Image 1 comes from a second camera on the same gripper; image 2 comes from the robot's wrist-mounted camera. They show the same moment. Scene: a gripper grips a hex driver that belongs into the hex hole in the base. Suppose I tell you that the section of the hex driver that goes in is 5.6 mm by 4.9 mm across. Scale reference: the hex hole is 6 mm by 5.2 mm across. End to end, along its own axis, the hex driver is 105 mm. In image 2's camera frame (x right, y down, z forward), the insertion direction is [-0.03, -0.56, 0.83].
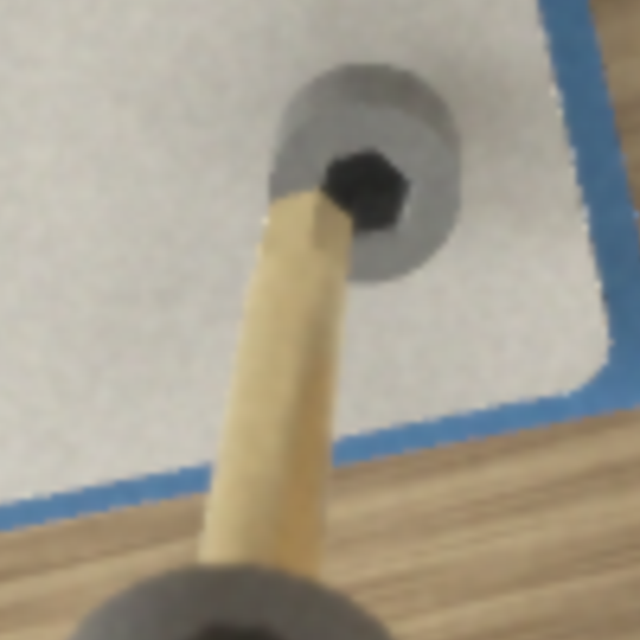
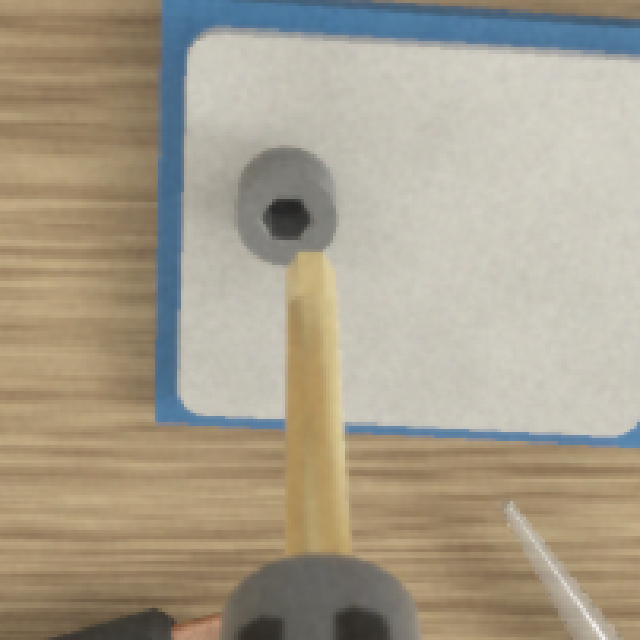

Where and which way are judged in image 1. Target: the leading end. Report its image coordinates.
(306,231)
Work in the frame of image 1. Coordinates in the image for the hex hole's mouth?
(364,195)
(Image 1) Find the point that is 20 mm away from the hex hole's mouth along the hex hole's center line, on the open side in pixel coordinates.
(354,325)
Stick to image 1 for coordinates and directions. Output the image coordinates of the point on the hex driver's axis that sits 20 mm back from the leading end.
(288,363)
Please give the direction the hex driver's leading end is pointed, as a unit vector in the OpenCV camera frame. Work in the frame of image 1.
[0.08, -0.36, 0.93]
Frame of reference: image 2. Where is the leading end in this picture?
(310,270)
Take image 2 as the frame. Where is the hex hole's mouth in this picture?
(286,220)
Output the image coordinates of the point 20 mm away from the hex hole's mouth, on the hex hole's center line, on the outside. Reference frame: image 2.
(286,304)
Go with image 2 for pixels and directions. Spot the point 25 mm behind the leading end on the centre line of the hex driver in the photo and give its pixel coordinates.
(313,392)
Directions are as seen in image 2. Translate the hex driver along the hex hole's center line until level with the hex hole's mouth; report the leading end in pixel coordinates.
(309,235)
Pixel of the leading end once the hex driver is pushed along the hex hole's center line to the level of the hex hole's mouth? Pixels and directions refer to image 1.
(312,178)
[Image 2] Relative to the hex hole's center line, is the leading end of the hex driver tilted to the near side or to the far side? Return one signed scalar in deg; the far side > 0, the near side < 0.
-1.3
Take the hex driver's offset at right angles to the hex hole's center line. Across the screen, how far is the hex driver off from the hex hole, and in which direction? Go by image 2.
2.7 mm to the right
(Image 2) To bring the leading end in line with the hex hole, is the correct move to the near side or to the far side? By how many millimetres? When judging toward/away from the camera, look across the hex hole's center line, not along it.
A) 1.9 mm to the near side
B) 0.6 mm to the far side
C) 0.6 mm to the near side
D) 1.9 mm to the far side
A
